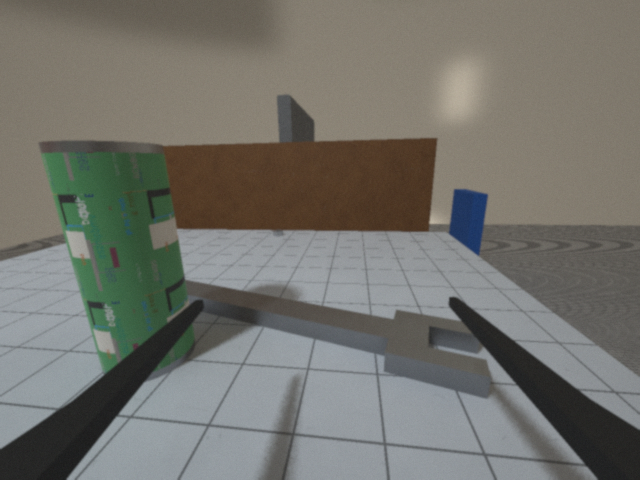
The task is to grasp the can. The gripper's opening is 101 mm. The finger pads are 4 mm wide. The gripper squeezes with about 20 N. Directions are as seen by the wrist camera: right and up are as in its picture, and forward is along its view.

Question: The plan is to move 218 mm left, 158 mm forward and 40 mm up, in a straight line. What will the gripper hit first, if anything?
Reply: The can

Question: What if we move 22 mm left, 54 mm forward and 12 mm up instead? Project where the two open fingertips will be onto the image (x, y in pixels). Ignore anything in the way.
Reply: [204, 263] and [370, 260]

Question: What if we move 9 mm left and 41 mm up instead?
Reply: [182, 204] and [427, 200]
